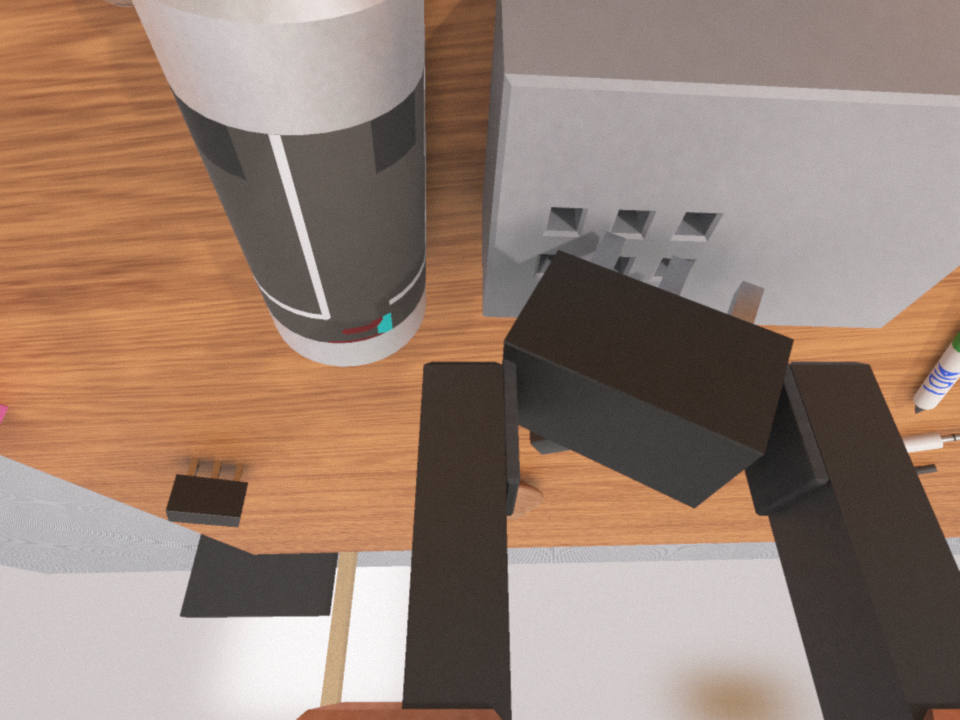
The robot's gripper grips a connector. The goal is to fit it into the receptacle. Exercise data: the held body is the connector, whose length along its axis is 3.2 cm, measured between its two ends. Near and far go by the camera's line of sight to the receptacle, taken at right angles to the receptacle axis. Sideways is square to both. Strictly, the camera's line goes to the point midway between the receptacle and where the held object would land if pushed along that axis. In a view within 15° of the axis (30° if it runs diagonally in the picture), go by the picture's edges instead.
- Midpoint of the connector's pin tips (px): (668, 287)
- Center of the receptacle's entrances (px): (621, 247)
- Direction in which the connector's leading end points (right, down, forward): [0.47, -0.76, 0.46]
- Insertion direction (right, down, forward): [0.00, -0.86, 0.51]
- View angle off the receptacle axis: 49 degrees
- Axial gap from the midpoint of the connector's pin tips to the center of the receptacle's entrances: 8.6 mm
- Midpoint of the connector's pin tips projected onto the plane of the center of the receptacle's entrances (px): (660, 252)
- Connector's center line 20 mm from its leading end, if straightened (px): (690, 384)
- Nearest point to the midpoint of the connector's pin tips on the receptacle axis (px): (627, 283)
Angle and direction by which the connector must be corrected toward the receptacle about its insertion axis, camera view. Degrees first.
3° clockwise
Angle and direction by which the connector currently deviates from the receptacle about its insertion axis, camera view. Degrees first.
3° counterclockwise
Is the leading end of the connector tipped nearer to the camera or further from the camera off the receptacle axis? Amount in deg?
12 degrees further
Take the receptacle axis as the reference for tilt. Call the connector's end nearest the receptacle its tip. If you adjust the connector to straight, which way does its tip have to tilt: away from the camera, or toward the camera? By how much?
Toward the camera, 12 degrees
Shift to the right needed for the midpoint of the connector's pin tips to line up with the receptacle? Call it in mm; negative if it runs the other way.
-6.8
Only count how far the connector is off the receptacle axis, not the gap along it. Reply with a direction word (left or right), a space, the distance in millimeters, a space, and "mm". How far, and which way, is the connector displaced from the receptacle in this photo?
right 6.8 mm
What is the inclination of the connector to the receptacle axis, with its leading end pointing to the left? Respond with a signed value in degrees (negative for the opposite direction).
-25
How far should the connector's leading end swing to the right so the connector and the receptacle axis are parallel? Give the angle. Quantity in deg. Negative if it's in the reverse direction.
-25
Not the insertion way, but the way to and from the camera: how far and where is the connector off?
4.0 mm too far from the camera
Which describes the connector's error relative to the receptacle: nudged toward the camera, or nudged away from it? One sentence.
It's nudged away from the camera.
